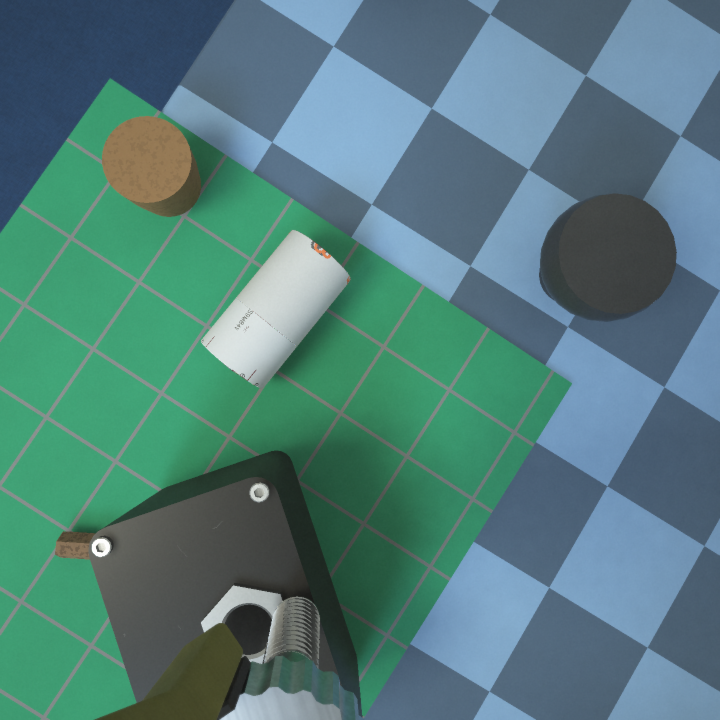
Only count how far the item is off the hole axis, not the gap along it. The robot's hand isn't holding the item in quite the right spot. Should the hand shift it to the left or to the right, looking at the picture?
It should shift it to the left.
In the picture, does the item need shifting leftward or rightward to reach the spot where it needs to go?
It needs shifting leftward.
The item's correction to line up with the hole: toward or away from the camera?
Away
